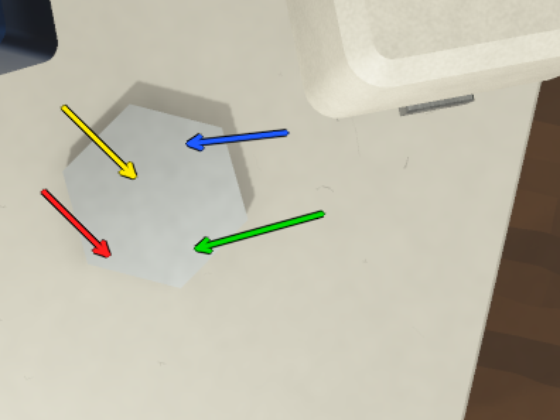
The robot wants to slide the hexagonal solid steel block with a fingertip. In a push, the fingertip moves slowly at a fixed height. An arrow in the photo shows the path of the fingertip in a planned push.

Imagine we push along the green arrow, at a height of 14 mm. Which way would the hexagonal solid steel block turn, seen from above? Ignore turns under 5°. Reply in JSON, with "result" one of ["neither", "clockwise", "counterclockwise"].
{"result": "clockwise"}
